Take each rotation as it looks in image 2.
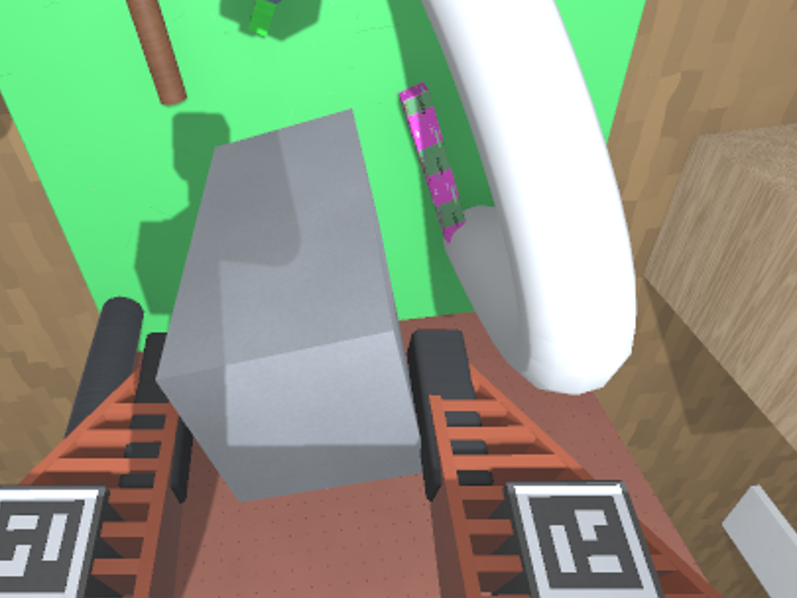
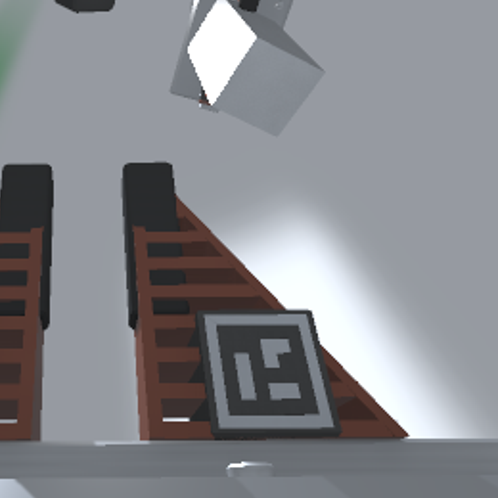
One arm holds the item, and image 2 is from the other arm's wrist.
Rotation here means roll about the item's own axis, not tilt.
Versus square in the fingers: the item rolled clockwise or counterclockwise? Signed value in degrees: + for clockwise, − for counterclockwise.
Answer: 16
